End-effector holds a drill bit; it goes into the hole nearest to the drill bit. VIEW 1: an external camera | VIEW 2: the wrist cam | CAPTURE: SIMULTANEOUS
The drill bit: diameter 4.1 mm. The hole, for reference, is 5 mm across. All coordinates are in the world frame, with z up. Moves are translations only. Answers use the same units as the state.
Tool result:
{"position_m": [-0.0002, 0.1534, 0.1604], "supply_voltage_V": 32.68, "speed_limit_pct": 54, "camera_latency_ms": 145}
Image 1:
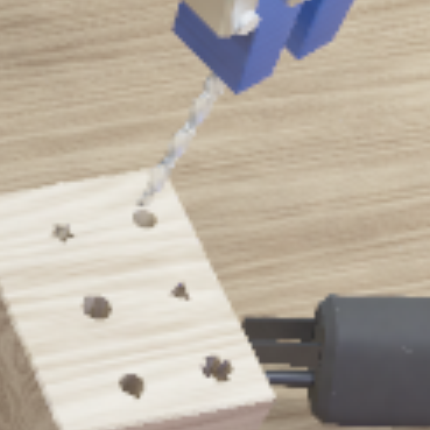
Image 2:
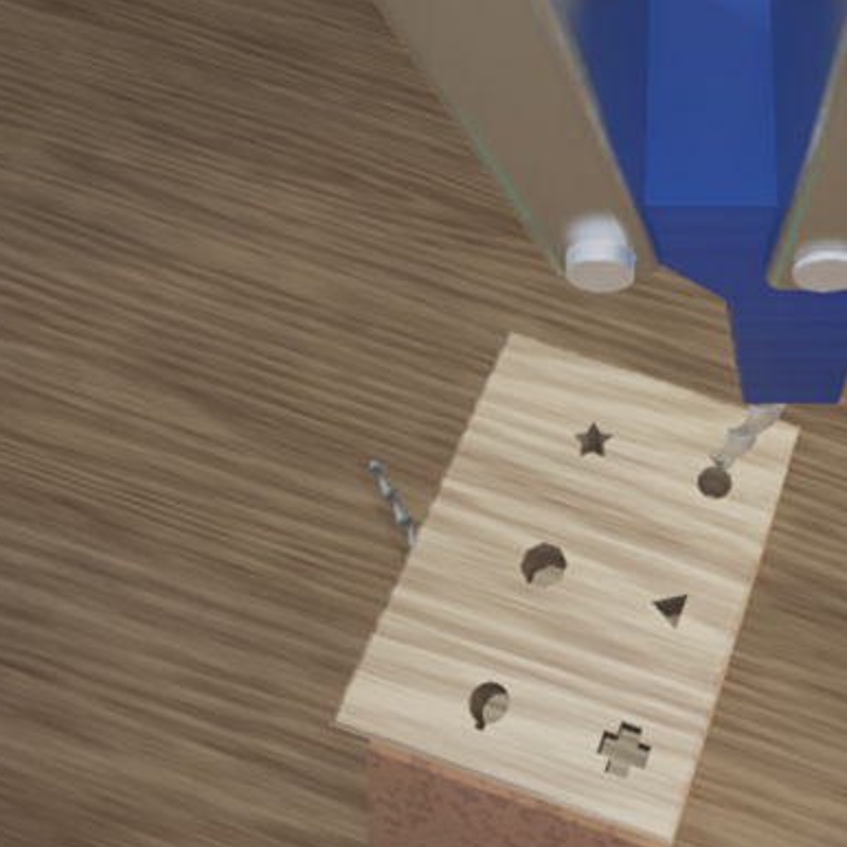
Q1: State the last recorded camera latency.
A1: 145 ms
